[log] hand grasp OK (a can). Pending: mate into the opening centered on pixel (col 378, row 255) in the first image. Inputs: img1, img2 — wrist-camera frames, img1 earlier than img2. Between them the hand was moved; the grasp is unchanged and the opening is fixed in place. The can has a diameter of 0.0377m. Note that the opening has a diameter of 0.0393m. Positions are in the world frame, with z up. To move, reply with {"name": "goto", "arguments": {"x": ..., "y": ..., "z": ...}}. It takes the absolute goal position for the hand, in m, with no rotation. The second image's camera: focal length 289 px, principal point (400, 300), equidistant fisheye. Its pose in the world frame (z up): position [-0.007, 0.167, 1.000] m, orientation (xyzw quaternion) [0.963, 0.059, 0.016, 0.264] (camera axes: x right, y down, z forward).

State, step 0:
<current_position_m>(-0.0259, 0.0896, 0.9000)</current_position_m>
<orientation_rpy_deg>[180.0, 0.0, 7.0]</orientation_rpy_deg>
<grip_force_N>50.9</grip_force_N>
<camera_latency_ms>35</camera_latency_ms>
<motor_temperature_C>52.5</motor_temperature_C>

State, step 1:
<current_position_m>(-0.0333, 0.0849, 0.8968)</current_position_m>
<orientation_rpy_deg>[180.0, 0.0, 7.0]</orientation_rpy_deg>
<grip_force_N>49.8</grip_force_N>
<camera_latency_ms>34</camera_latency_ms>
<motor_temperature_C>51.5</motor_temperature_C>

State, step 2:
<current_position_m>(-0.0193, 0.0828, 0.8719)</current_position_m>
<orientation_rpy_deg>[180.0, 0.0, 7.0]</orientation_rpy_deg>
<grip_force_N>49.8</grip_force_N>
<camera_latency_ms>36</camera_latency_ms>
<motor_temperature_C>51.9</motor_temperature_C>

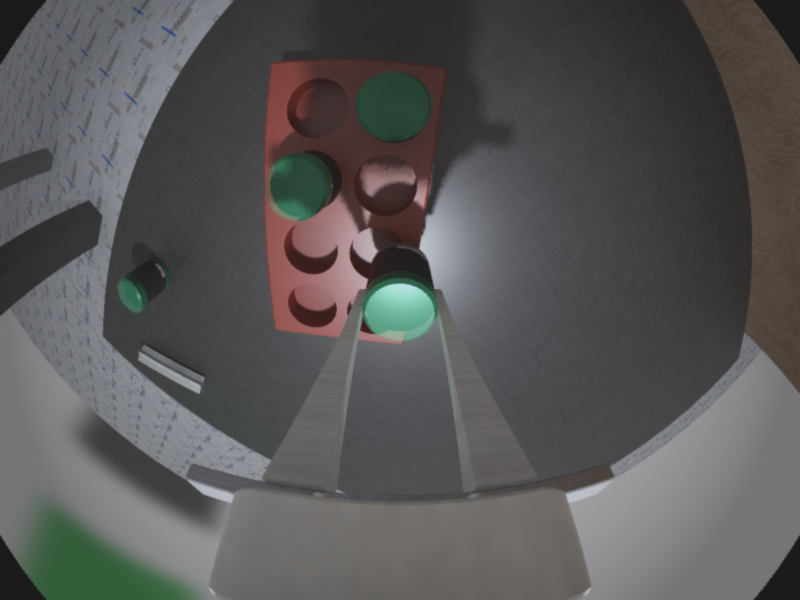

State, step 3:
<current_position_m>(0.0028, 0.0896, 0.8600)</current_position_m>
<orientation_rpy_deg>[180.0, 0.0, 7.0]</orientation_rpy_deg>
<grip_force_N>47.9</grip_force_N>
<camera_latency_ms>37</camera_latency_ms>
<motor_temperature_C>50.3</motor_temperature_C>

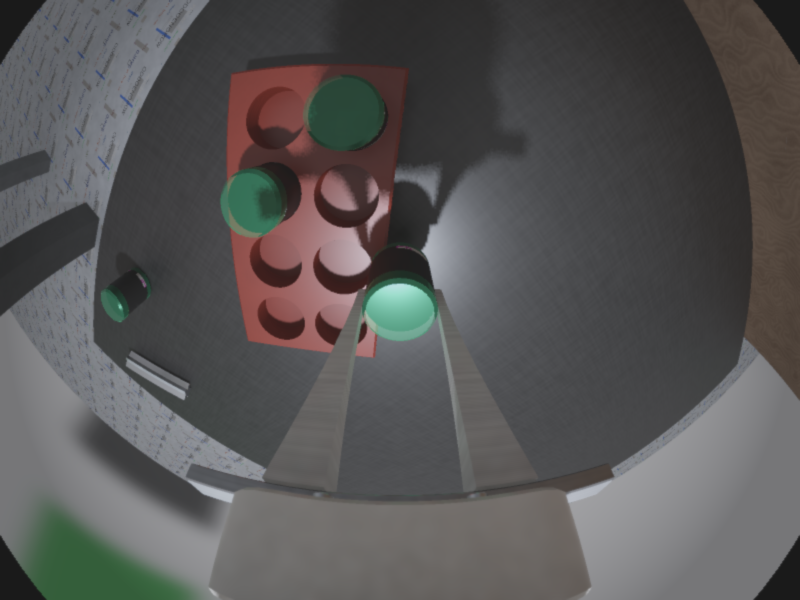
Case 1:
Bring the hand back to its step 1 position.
{"name": "goto", "arguments": {"x": -0.0333, "y": 0.0849, "z": 0.8968}}

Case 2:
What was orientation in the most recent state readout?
[180.0, 0.0, 7.0]

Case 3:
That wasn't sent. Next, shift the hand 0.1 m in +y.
{"name": "goto", "arguments": {"x": 0.0028, "y": 0.1896, "z": 0.8600}}
